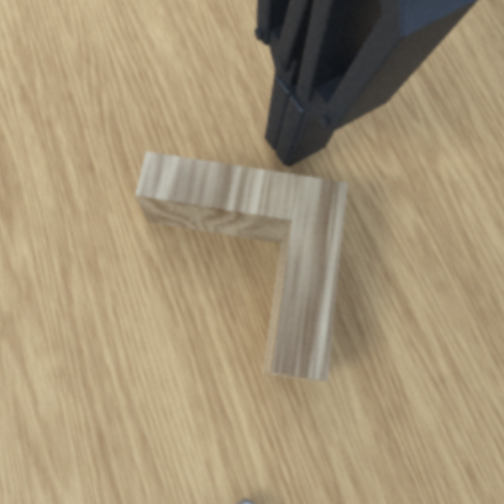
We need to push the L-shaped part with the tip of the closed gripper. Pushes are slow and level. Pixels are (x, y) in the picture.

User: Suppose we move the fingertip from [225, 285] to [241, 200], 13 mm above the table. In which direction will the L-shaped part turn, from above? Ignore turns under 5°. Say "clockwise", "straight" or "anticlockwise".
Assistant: clockwise
